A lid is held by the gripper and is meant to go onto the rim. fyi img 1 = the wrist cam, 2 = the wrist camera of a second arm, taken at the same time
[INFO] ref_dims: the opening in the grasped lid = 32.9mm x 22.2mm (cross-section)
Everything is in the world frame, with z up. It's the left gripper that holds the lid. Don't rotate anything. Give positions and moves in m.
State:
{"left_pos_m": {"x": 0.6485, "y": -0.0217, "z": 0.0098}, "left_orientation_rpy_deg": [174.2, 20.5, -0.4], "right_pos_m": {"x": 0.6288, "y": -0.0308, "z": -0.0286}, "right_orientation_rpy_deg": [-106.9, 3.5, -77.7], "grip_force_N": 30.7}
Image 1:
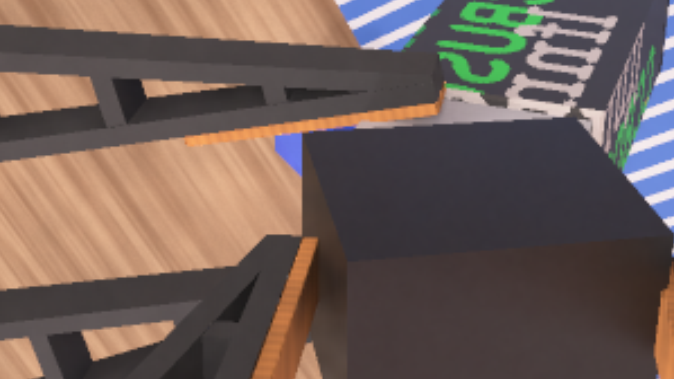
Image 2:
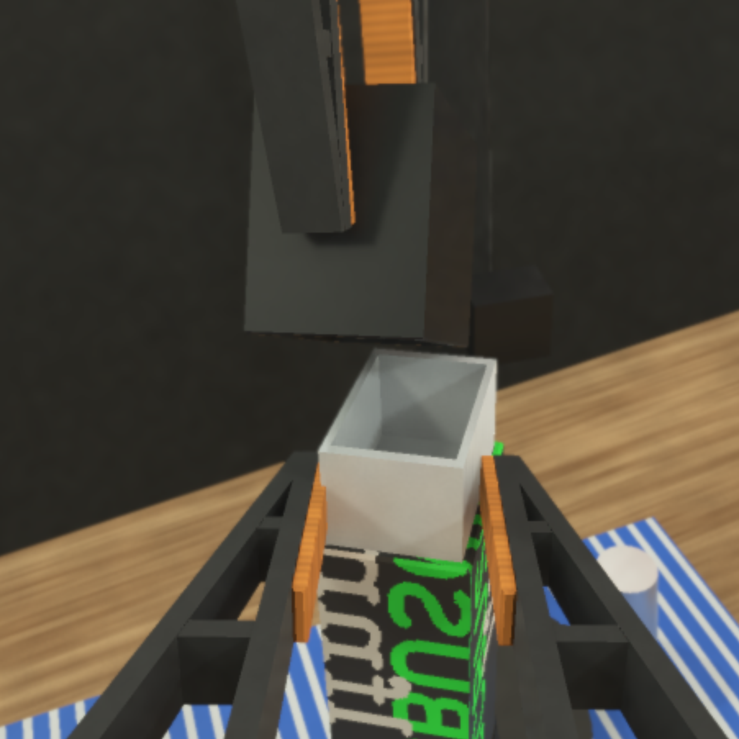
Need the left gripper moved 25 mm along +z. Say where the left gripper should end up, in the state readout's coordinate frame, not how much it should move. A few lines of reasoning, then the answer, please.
Now at {"x": 0.6485, "y": -0.0217, "z": 0.0098}
Move by {"x": 0.0000, "y": 0.0000, "z": 0.0250}
x: 0.6485 + 0.0000 = 0.6485
y: -0.0217 + 0.0000 = -0.0217
z: 0.0098 + 0.0250 = 0.0348
So: {"x": 0.6485, "y": -0.0217, "z": 0.0348}
